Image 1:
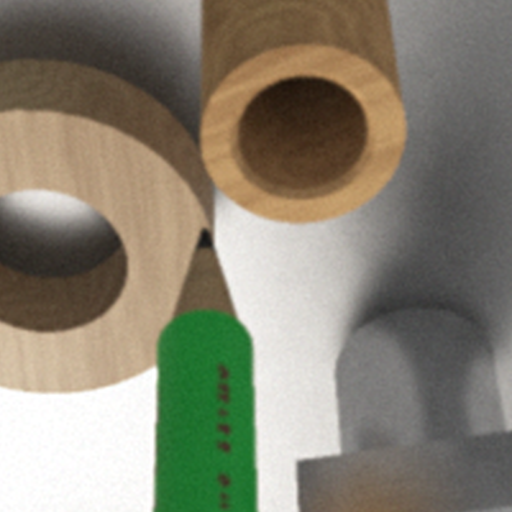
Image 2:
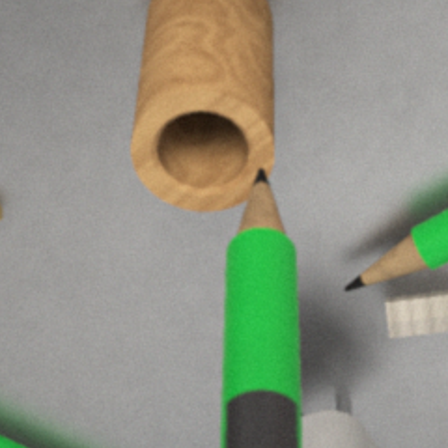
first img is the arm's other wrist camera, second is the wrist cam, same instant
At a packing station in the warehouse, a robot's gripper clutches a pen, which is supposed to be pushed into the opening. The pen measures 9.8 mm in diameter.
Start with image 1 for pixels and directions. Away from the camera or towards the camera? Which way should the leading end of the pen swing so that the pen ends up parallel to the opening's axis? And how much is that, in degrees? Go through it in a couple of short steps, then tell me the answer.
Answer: If it were straight, the pen would be seen about 36° from end-on
It's seen about 36° from end-on
Its rear end leans 36 - 36 = 0°
So: 0 degrees
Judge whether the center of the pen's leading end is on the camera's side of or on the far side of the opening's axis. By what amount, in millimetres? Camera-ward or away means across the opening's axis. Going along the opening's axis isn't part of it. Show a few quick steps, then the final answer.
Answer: Image 1: leading end at (205, 231), opening at (302, 138)
Image 2: leading end at (261, 170), opening at (202, 154)
Let g be the gap along the axis, d the offset away from image 1's camera, and s the offset to the right in image 1
s ≈ -11.1 mm
In image 1 it looks 8.8 mm out along the axis: 0.54 g + 0.84 d + 0.04 s = 8.8
In image 2 it looks 1.8 mm out along the axis: 0.58 g - 0.73 d + 0.37 s = 1.8
Solving: g = 13.3 mm, d = 2.5 mm
So: far side, 2.5 mm
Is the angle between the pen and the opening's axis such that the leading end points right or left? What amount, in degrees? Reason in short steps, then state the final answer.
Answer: Leading end at (205, 231)
30 mm back along its center line: (205, 419)
If it were straight, that would be at (205, 419)
The difference has a component of 0.0 px left
At about 10.41 px/mm, that's 0.0 / 10.41 = 0.0 mm
Its rear end leans asin(0.0 / 30) = 0° that way
So: 0 degrees
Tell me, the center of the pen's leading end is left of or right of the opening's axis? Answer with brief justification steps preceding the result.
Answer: Leading end at (205, 231), opening at (302, 138)
Gap along the axis ≈ 13.2 mm
Pushed straight in, it lands at (205, 161)
Its miss has a component of 98.4 px left
Scale that way ≈ 8.87 px/mm
Offset = 98.4 / 8.87 = 11.1 mm
So: left
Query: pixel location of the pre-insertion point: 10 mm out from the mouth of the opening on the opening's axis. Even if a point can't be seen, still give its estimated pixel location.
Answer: (306, 190)
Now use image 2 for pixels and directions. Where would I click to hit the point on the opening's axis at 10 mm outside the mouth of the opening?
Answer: (200, 192)
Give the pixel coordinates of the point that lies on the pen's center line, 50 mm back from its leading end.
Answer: (261, 419)
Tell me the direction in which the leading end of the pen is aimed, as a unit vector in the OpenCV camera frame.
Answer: [0.00, -0.74, 0.67]
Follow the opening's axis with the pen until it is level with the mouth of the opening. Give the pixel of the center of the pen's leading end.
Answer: (261, 119)
